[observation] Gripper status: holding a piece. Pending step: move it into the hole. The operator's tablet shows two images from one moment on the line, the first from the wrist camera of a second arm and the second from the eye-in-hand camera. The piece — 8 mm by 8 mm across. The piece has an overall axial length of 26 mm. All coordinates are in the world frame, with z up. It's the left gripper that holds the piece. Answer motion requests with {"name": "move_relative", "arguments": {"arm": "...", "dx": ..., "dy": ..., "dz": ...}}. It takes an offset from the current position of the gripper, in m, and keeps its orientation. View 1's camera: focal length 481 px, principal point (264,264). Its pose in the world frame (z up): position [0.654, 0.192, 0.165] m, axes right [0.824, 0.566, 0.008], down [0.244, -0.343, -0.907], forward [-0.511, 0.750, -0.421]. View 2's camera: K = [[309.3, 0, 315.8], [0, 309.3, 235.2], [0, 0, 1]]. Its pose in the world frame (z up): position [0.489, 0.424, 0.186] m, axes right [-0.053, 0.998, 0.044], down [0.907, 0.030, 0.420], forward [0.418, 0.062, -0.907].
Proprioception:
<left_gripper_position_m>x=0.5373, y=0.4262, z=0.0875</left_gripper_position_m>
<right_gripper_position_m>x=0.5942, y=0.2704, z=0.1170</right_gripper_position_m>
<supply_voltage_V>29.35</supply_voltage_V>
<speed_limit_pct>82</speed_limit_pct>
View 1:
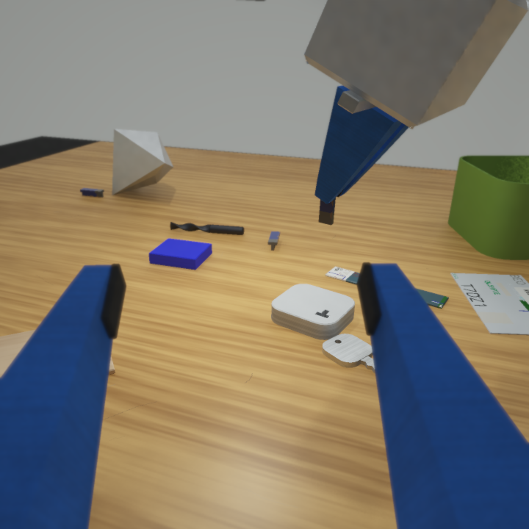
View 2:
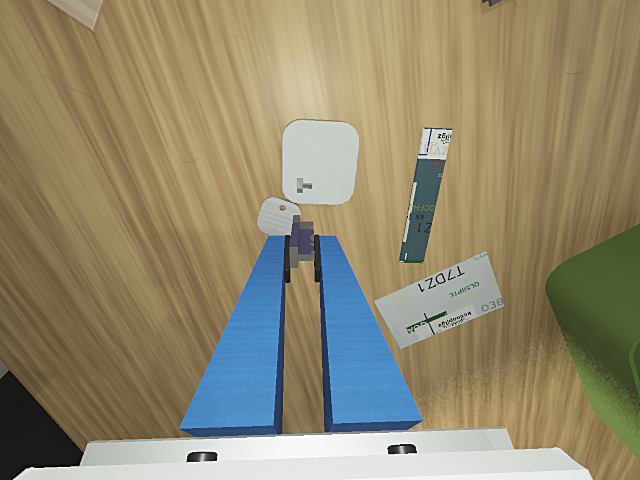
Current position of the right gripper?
x=0.5942, y=0.2704, z=0.1170

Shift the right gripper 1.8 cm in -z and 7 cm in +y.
{"name": "move_relative", "arguments": {"arm": "right", "dx": 0.0000, "dy": 0.0700, "dz": -0.0180}}

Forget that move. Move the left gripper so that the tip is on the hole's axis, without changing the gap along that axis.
{"name": "move_relative", "arguments": {"arm": "left", "dx": 0.0013, "dy": 0.0009, "dz": 0.0000}}
